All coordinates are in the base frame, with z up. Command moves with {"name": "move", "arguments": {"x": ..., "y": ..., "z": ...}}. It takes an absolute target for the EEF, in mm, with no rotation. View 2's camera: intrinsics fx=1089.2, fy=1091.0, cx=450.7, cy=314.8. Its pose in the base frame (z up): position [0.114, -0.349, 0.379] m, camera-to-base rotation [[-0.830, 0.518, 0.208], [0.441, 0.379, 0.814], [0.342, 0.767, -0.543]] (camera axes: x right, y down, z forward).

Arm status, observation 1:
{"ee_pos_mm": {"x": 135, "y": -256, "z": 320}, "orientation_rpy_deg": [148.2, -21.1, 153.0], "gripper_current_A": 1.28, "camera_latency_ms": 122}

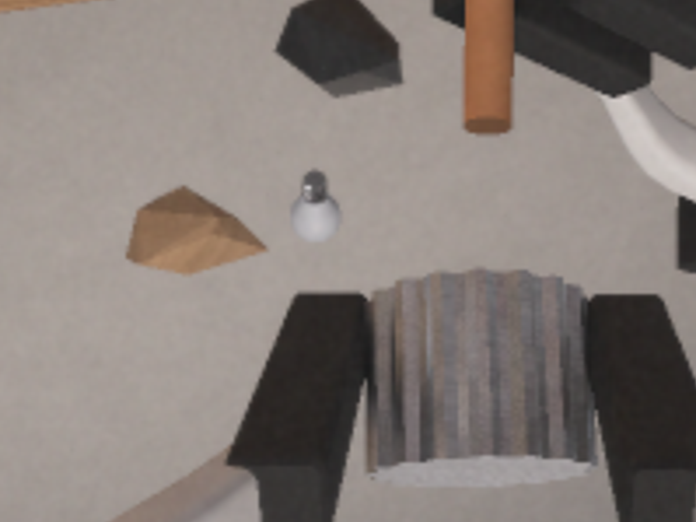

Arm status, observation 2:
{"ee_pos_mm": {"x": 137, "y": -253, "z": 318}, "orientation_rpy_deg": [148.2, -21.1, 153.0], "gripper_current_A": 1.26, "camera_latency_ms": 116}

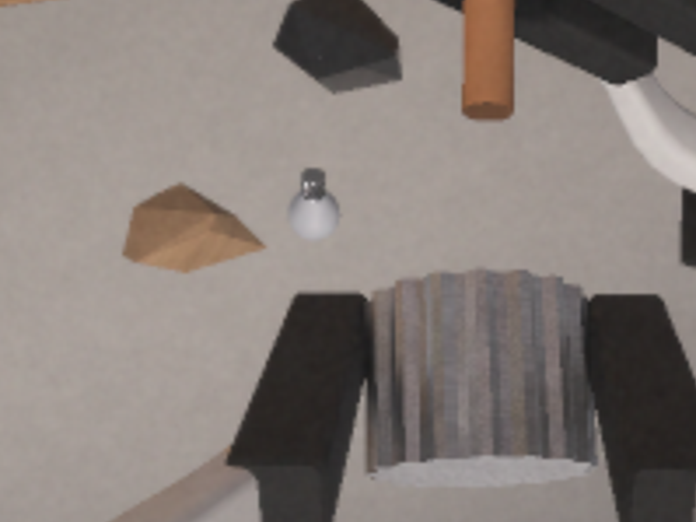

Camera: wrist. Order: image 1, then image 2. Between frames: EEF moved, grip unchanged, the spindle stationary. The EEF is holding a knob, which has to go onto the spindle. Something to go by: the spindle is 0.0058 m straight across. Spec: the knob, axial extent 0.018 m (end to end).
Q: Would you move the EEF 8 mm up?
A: {"name": "move", "arguments": {"x": 137, "y": -253, "z": 326}}
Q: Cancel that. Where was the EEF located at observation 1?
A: {"x": 135, "y": -256, "z": 320}
